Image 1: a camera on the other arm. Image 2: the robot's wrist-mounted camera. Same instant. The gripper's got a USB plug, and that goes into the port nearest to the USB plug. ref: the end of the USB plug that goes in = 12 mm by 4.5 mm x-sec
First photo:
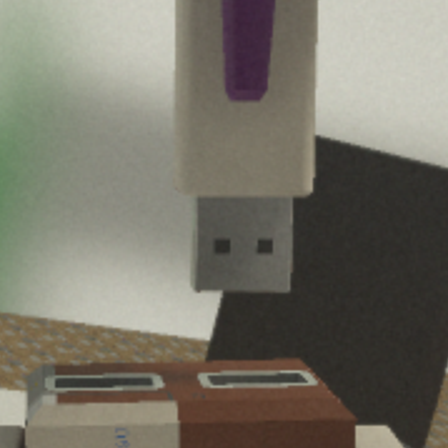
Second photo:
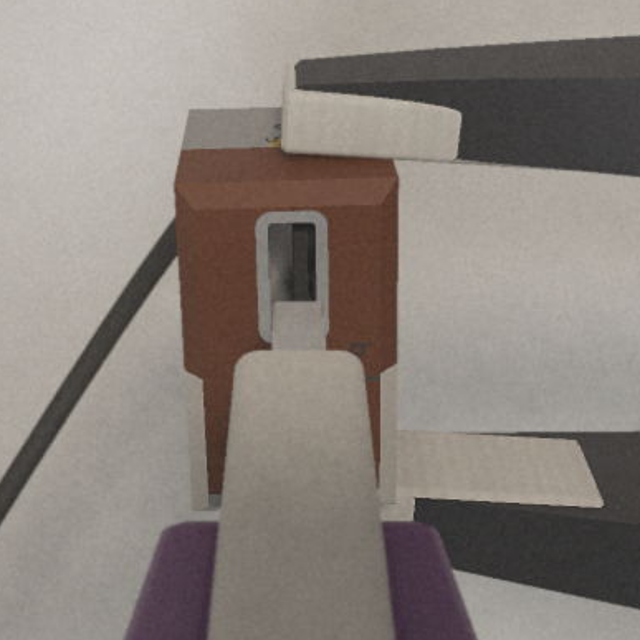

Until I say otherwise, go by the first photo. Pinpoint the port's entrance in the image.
[256, 379]

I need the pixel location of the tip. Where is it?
[239, 289]

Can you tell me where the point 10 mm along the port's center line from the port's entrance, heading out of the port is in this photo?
[258, 301]

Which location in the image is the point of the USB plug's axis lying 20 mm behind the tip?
[242, 127]

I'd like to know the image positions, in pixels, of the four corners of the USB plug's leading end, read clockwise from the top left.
[189, 286], [283, 286], [290, 292], [193, 292]

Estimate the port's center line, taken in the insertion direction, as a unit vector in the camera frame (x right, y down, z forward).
[0.00, 0.99, 0.16]

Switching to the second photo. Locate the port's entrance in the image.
[292, 278]

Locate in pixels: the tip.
[298, 359]

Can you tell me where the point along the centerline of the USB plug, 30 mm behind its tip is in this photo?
[300, 598]

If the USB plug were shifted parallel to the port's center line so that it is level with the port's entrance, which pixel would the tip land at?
[294, 299]

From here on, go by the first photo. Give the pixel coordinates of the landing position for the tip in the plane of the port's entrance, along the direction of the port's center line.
[238, 380]

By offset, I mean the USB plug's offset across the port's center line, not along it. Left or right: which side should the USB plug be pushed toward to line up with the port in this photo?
right

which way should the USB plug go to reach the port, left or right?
right

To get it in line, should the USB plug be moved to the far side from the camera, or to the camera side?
To the far side from the camera, 1 mm.

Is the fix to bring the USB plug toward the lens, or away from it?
Away from the lens, 1 mm.

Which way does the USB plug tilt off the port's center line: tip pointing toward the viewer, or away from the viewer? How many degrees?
toward, 2°

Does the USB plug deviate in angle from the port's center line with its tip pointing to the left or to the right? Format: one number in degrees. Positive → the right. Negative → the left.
0

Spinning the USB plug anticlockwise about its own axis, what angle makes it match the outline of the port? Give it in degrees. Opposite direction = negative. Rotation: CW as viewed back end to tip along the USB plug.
+1
